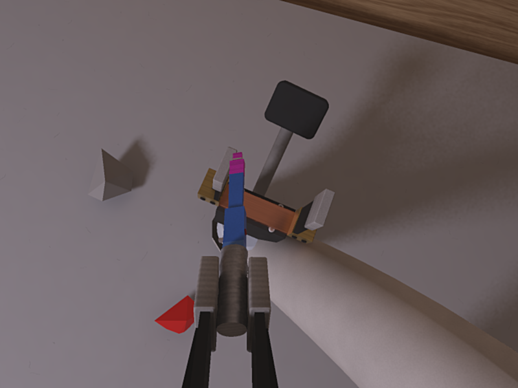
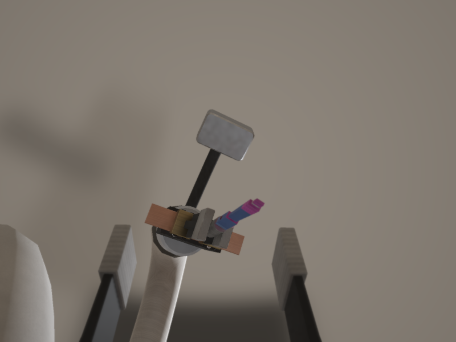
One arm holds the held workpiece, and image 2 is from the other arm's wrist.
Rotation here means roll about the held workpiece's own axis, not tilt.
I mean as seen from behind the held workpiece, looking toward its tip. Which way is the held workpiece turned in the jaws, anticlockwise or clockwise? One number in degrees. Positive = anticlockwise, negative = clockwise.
13.3

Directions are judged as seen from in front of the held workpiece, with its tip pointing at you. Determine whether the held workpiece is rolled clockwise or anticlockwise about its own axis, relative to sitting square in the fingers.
Clockwise

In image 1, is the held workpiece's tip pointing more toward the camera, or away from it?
Away
